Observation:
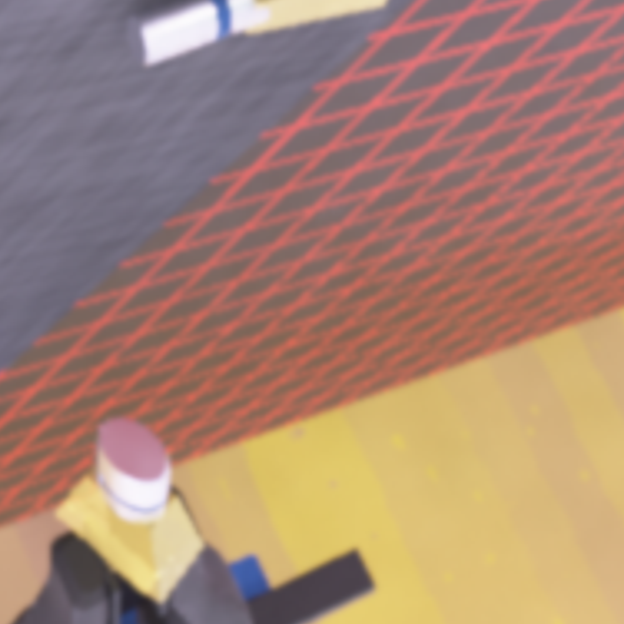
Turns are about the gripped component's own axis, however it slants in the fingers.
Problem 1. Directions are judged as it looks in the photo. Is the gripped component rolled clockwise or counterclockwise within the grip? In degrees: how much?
26.6 deg counterclockwise
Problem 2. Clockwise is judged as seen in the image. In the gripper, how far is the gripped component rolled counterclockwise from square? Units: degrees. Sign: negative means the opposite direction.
26.6
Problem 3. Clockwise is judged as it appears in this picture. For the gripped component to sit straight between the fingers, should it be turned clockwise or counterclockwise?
clockwise
